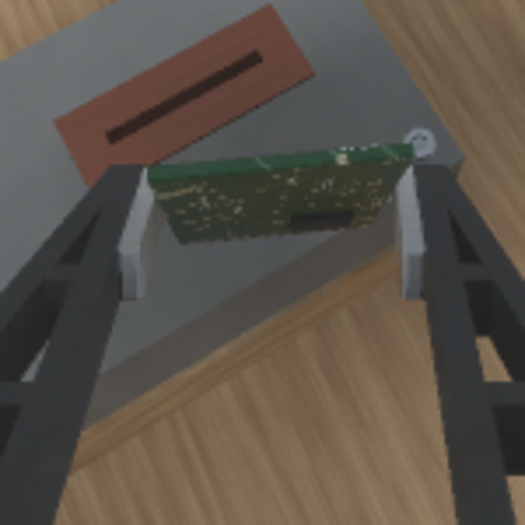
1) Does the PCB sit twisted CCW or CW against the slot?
It sits twisted 25.0° CW.
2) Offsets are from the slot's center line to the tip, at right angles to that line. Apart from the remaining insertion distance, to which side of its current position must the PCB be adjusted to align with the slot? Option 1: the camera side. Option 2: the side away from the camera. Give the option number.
2
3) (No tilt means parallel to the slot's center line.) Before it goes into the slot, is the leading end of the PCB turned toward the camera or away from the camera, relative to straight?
away
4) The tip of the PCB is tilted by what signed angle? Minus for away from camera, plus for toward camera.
-6.5°
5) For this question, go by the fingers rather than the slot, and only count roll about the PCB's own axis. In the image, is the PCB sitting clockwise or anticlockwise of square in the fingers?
anticlockwise
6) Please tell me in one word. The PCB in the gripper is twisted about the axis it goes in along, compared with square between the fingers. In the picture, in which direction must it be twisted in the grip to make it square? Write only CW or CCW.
CW
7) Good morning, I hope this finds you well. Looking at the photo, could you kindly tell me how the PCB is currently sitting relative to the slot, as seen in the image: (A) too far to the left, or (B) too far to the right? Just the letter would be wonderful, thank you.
B
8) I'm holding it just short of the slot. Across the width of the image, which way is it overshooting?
To the right.
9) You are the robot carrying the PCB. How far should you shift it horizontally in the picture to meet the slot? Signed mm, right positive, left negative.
-8.2 mm
